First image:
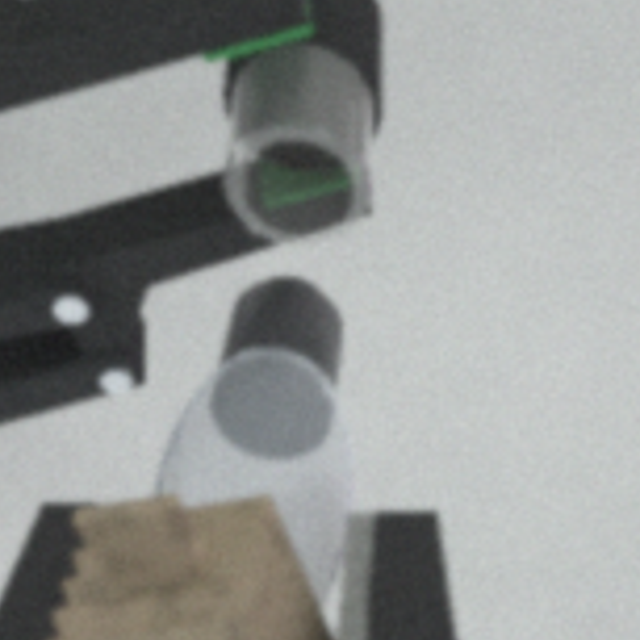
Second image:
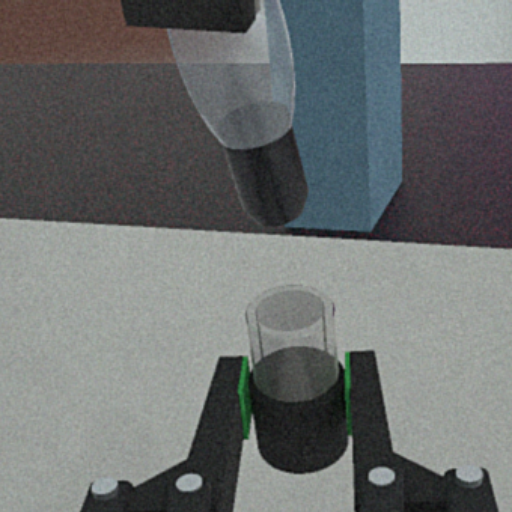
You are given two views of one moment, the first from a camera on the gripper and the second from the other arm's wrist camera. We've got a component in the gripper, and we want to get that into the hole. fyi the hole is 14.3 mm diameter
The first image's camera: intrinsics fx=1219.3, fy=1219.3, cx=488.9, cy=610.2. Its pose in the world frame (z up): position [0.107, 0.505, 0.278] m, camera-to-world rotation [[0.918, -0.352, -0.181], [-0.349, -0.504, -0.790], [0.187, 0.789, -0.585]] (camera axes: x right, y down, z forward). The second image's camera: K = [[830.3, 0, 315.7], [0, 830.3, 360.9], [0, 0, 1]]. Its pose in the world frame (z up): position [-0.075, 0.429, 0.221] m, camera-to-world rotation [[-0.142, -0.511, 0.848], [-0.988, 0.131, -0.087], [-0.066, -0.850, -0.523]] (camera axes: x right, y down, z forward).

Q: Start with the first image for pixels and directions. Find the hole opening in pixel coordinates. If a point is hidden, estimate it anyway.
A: (298, 189)

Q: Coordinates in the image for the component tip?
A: (290, 310)

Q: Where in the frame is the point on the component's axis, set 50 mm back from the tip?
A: (231, 628)

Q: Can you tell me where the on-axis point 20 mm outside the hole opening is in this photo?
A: (291, 296)

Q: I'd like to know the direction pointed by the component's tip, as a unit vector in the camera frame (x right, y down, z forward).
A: [-0.01, -0.73, 0.69]

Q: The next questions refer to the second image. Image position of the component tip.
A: (279, 213)

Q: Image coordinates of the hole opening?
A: (289, 309)

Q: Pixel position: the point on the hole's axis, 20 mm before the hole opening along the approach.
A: (281, 225)

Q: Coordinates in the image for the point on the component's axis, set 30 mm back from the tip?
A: (235, 57)

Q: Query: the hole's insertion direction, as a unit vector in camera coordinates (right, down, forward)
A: [0.06, 0.77, 0.64]

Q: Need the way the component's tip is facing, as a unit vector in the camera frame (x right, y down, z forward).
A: [0.22, 0.74, 0.63]

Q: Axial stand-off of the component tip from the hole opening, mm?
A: 22.6 mm

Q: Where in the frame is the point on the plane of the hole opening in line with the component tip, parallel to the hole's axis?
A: (289, 309)

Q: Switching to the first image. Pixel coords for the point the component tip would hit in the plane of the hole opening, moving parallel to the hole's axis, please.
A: (298, 188)

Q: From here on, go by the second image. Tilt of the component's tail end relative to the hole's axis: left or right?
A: left

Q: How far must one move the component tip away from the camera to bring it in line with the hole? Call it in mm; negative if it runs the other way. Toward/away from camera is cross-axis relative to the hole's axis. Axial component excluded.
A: 0.0
